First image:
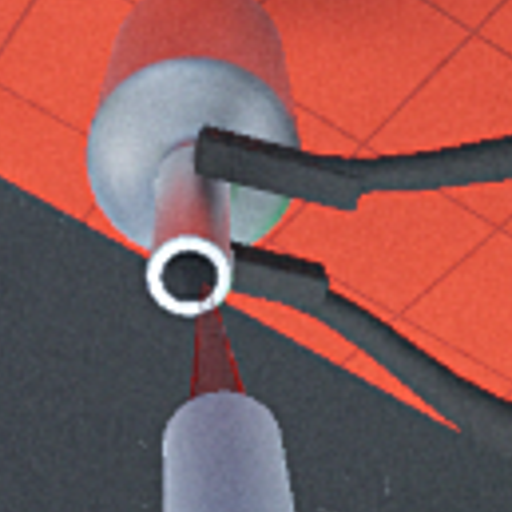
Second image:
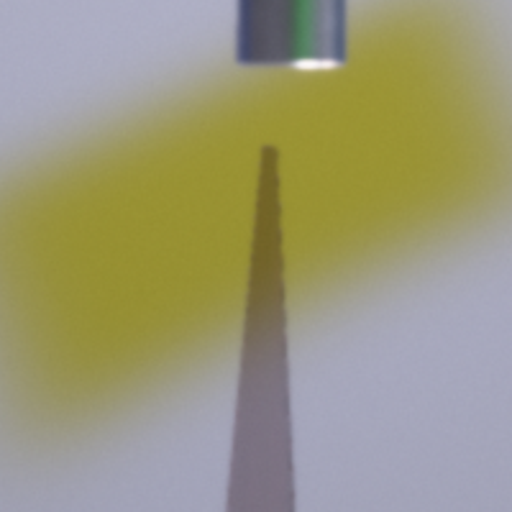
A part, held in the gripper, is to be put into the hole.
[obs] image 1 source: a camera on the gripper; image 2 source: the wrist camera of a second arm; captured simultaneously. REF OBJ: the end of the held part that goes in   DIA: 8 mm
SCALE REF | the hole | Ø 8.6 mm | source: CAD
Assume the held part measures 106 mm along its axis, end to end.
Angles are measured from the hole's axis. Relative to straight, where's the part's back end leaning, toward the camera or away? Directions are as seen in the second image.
It's leaning toward the camera.

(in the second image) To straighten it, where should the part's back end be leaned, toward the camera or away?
It should be leaned away from the camera.

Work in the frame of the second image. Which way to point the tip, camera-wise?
Toward the camera.

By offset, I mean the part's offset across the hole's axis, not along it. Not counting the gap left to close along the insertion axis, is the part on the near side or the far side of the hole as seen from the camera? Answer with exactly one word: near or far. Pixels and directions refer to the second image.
near

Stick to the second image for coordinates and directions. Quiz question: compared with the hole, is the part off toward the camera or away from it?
Toward it

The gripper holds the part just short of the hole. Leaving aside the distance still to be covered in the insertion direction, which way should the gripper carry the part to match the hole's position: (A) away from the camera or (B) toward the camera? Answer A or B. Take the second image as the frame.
A

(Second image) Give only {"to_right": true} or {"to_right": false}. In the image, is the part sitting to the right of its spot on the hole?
{"to_right": false}
